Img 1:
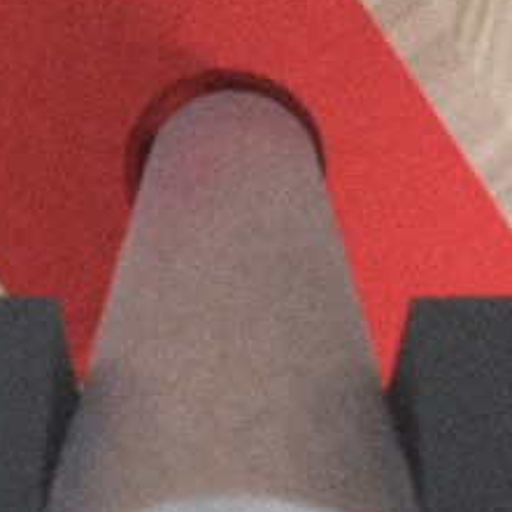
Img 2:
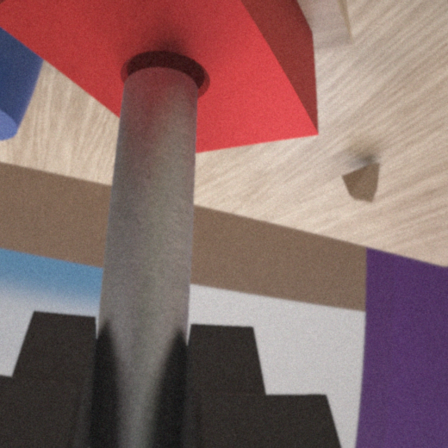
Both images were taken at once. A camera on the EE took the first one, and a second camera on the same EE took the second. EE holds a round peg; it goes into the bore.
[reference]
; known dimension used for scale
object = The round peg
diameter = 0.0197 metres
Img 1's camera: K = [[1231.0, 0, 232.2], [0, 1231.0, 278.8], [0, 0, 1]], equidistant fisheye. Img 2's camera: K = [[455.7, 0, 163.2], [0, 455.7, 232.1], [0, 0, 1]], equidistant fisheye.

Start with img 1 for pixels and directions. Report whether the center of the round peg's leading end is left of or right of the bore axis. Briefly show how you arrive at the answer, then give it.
Tip at [232, 174], bore at [225, 169]
Gap along the axis ≈ 3.6 mm
Pushed straight in, it lands at [231, 168]
Its miss has a component of 6.0 px right
Scale that way ≈ 8.38 px/mm
Offset = 6.0 / 8.38 = 0.7 mm
Answer: Right
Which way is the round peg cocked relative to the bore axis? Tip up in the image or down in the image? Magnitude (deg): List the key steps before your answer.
Tip at [232, 174]
50 mm back along its center line: [232, 323]
If it were straight, that would be at [268, 311]
The difference has a component of 11.7 px down in the image
At about 12.22 px/mm, that's 11.7 / 12.22 = 1.0 mm
Its rear end leans asin(1.0 / 50) = 1° that way, so its tip points up in the image
Answer: 1° up
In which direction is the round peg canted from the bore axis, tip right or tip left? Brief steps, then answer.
Tip at [232, 174]
50 mm back along its center line: [232, 323]
If it were straight, that would be at [268, 311]
The difference has a component of 36.0 px left
At about 12.88 px/mm, that's 36.0 / 12.88 = 2.8 mm
Its rear end leans asin(2.8 / 50) = 3° that way, so its tip points right
Answer: Right
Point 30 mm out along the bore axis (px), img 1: [240, 234]
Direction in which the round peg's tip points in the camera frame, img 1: [0.00, -0.31, 0.95]
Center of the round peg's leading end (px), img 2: [160, 90]
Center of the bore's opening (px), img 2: [165, 79]
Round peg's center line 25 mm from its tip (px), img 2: [154, 174]
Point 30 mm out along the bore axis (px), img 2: [150, 179]
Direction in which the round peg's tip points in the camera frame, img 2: [0.06, -0.95, 0.30]
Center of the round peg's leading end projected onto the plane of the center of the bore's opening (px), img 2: [162, 79]
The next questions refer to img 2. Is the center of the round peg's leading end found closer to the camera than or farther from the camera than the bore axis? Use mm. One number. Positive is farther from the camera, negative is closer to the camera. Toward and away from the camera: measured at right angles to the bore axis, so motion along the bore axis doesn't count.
0.2
